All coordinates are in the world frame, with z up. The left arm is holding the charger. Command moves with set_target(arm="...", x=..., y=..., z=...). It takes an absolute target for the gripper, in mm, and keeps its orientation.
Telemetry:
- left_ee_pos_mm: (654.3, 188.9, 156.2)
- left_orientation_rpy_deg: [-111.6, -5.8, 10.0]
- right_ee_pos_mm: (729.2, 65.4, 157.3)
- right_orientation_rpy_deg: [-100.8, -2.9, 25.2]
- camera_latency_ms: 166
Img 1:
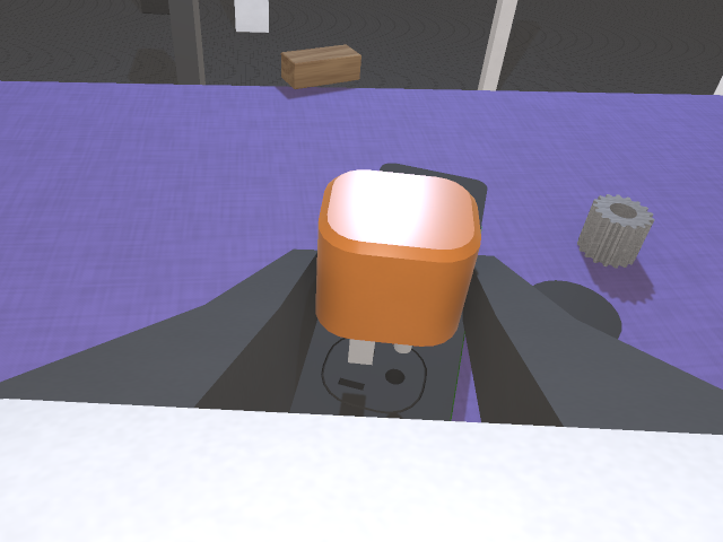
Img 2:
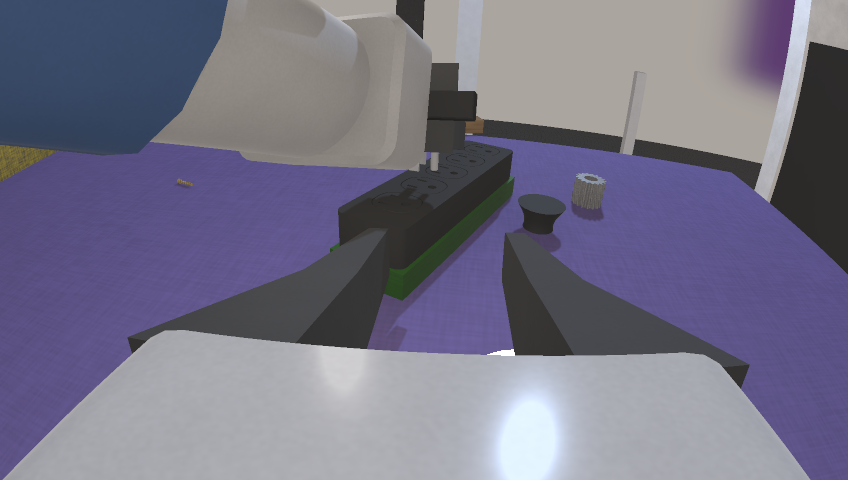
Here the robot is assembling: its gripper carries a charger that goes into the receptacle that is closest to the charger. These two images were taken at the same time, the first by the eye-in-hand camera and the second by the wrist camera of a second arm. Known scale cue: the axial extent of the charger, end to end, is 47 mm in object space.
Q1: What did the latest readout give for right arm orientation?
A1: [-100.8, -2.9, 25.2]

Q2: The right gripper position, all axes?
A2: (729.2, 65.4, 157.3)
